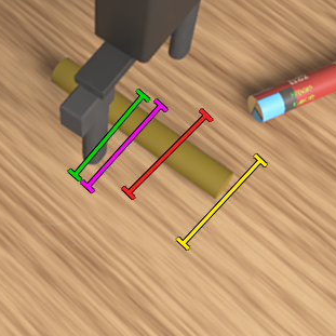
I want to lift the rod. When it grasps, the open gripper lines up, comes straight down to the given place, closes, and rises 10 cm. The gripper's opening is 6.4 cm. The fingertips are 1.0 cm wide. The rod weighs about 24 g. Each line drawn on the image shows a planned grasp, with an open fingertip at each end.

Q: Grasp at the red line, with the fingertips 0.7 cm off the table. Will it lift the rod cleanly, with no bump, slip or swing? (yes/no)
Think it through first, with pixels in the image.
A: Open fingertips: [128, 192] and [206, 115]
Way in: clear.
The fingers overlap it by 1.0 cm from their tips.
Width at the pads: 1.6 cm
Once gripped, the pads press on it head-on.
Weight: about 24 g
Center of mass: [139, 125], 2.2 cm horizontally from the middle of where it's gripped
The pads can hold that.
Answer: yes
